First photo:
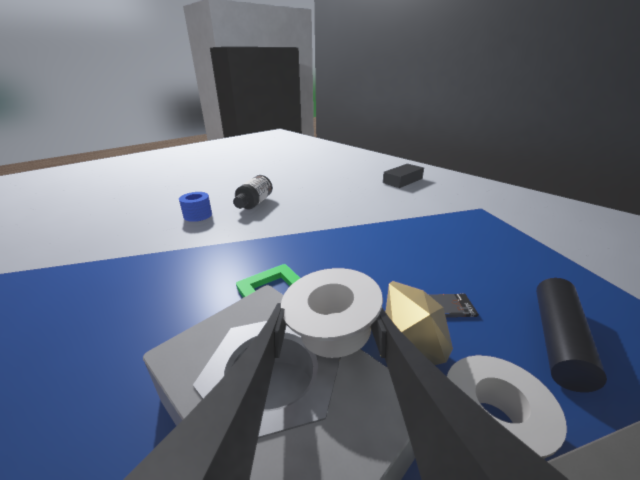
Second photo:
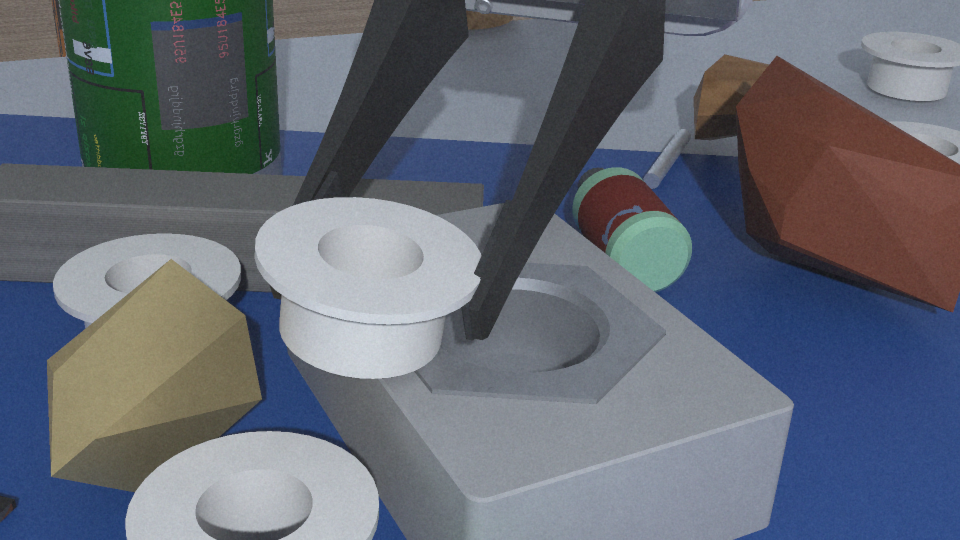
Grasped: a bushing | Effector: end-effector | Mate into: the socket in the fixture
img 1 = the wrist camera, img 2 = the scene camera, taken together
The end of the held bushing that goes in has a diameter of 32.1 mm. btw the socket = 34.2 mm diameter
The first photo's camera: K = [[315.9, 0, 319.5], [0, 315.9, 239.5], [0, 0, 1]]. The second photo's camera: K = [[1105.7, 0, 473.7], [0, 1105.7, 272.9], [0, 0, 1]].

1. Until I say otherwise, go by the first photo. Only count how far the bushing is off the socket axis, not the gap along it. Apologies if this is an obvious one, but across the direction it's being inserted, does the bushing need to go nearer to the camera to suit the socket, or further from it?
nearer

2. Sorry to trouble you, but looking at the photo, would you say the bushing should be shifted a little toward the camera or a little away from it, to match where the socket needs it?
toward

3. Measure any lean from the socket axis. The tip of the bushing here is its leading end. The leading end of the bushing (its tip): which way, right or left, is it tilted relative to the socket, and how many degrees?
Right, 7°

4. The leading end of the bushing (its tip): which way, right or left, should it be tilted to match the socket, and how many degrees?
Left, 7°

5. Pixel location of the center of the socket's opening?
[271, 366]

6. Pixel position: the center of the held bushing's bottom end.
[335, 328]

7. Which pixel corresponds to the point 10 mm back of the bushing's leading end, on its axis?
[332, 312]

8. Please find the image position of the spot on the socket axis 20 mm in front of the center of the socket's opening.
[266, 331]

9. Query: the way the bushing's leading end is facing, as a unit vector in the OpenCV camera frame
[0.14, 0.86, 0.50]

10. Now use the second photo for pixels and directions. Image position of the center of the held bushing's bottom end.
[361, 329]

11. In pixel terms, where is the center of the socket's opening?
[517, 321]

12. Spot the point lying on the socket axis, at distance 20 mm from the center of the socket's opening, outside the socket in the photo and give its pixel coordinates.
[523, 234]

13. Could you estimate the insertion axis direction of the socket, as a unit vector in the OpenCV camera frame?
[-0.04, 0.88, 0.47]

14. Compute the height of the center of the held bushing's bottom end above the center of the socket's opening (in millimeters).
2.2

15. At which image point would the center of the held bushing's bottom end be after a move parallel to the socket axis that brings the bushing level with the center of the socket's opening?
[361, 339]

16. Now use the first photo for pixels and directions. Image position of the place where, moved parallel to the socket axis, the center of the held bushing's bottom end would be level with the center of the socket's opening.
[335, 332]

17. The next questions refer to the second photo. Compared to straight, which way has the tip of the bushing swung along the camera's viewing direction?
Away from the camera

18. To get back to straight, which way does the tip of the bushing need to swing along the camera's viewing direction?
Toward the camera

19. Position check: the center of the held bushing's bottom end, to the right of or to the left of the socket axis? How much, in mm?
31.6 mm left

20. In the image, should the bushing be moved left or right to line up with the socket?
Right
